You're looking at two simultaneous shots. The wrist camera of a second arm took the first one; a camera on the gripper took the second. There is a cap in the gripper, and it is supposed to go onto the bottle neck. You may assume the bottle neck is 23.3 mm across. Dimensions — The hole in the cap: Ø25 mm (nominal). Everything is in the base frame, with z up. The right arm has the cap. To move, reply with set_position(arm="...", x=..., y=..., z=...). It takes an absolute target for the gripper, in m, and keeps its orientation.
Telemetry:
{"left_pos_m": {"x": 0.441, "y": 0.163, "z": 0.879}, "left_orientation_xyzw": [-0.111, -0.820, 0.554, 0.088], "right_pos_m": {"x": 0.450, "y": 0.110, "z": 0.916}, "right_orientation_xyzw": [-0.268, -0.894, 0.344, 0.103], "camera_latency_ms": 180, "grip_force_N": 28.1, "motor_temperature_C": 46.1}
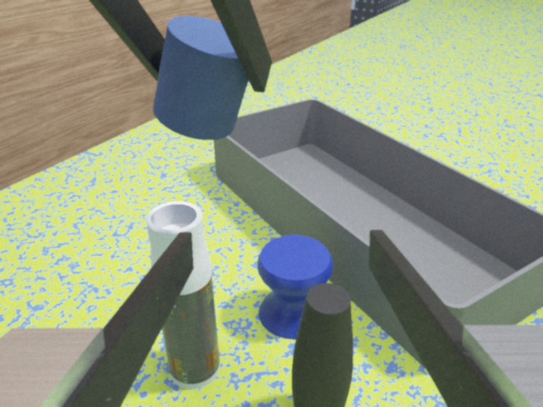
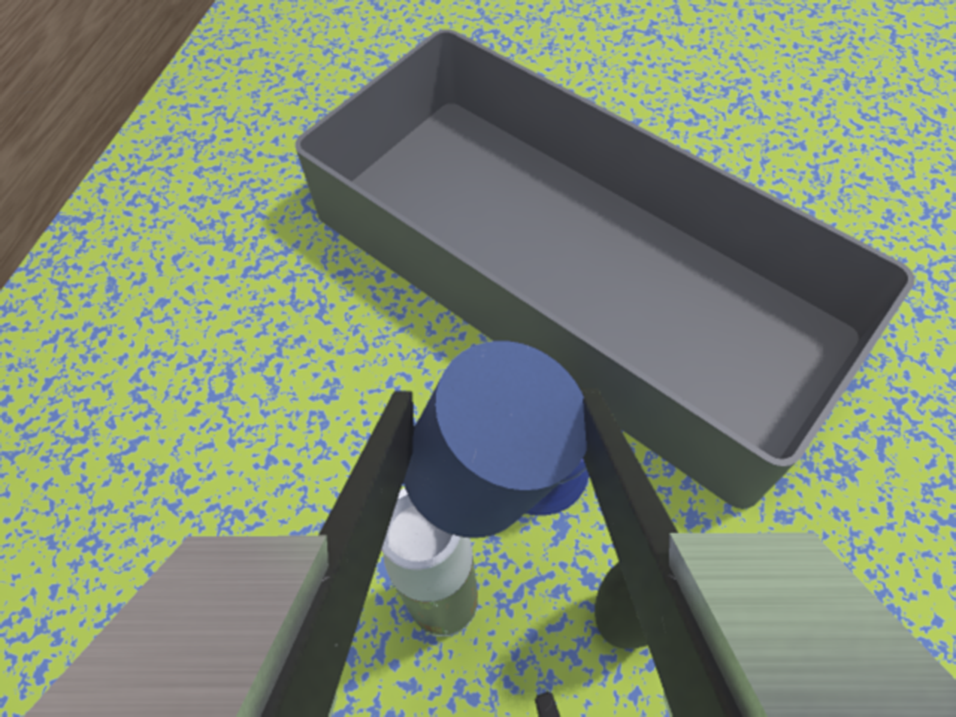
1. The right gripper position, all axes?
{"x": 0.450, "y": 0.110, "z": 0.916}

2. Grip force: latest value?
28.1 N
